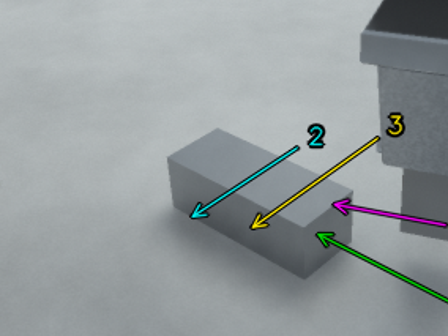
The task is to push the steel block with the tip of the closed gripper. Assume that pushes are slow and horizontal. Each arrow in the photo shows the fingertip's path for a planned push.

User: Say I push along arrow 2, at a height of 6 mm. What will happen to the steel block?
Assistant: It slides, and turns counterclockwise by about 45° (seen from above).

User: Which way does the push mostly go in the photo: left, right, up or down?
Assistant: left

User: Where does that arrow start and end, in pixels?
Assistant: From (297, 147) to (192, 216)
